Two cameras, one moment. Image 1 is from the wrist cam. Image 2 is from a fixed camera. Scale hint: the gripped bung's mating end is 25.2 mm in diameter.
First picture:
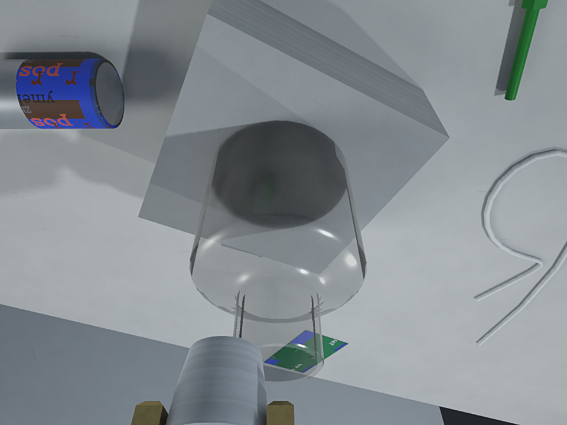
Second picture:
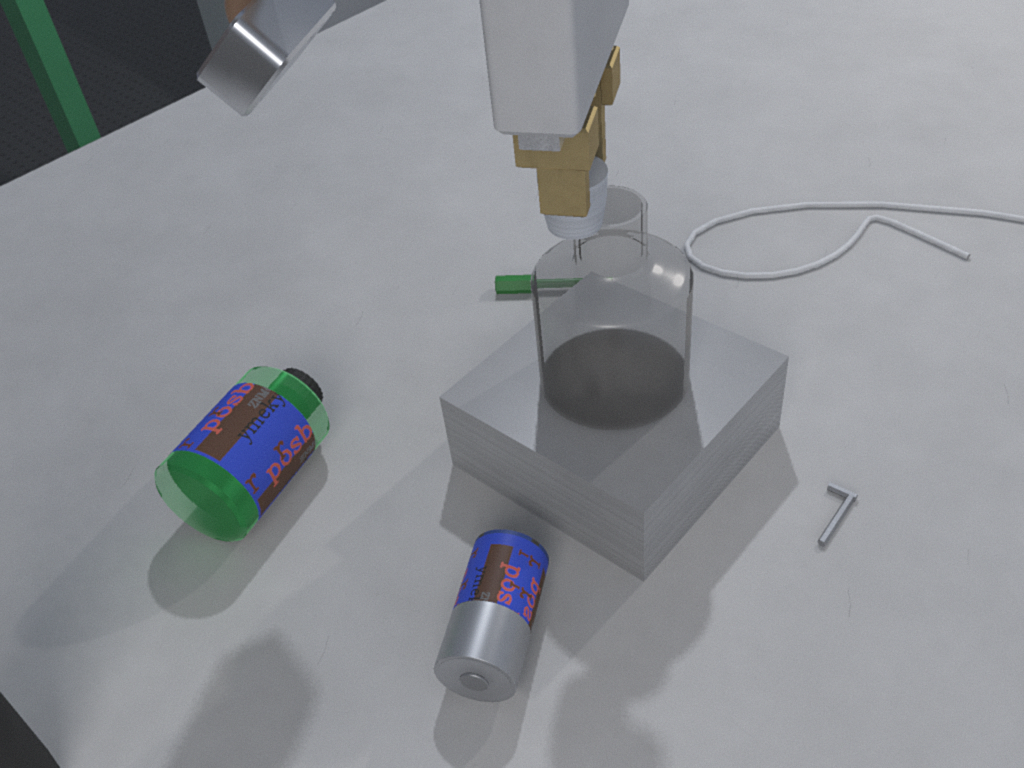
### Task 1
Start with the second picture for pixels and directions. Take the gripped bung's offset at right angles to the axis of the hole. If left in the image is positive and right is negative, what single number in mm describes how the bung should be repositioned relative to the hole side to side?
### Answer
-13.7 mm

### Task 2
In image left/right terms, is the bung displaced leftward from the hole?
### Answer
Yes

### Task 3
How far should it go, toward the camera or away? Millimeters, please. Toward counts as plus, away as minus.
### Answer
-12.6 mm

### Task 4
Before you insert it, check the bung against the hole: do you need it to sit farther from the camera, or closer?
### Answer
Farther
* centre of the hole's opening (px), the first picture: (277, 365)
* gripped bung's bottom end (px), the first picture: (225, 353)
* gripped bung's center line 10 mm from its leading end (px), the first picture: (221, 387)
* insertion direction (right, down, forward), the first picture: [0.00, -0.70, 0.72]
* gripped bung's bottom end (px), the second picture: (574, 223)
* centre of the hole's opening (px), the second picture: (609, 205)
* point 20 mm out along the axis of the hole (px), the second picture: (608, 161)
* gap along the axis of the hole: 1.2 mm
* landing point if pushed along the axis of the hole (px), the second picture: (574, 226)
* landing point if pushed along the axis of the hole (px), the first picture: (226, 349)
